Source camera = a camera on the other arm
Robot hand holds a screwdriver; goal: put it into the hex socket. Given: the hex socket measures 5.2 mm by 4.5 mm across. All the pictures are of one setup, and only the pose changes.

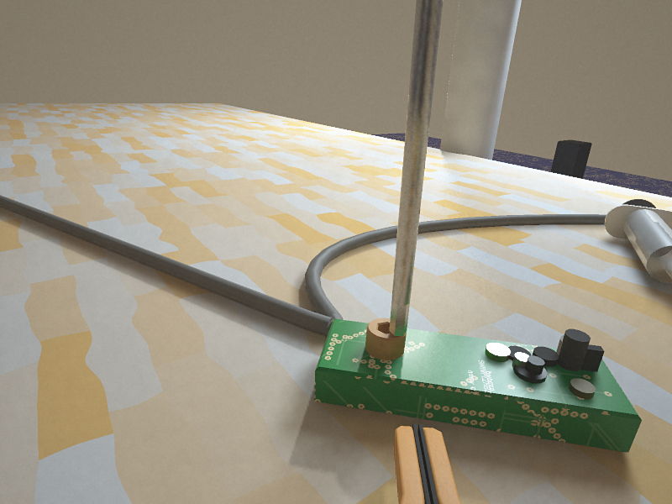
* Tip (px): (397, 331)
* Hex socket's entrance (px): (386, 327)
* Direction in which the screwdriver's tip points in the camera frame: [0.00, 0.86, 0.52]

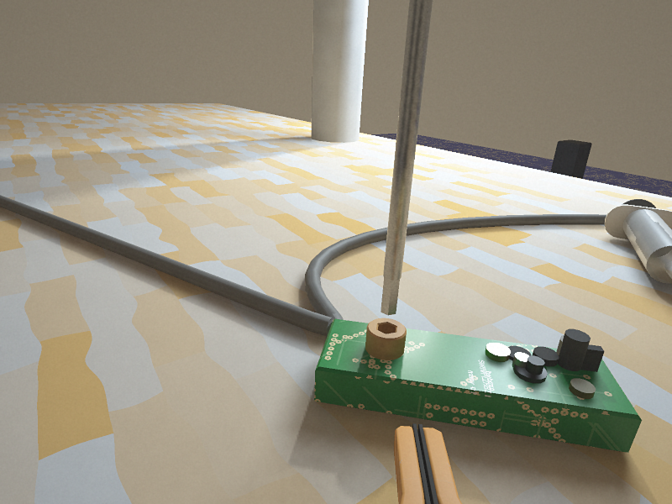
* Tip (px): (388, 311)
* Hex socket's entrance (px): (386, 327)
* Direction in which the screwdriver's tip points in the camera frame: [-0.04, 0.92, 0.38]

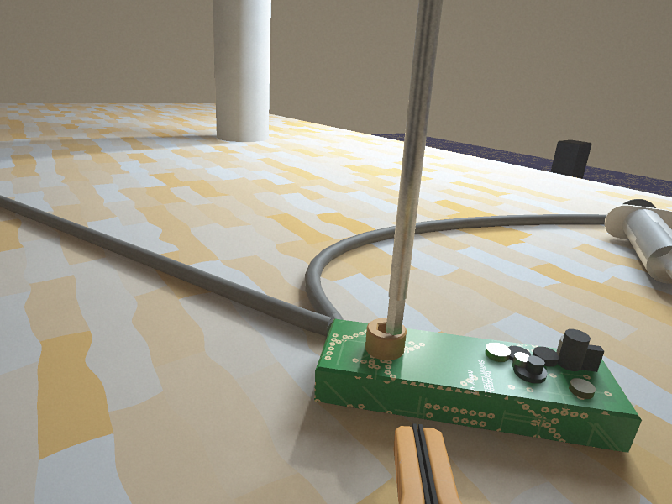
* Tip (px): (393, 331)
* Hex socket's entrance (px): (386, 327)
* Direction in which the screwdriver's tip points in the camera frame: [-0.04, 0.92, 0.38]
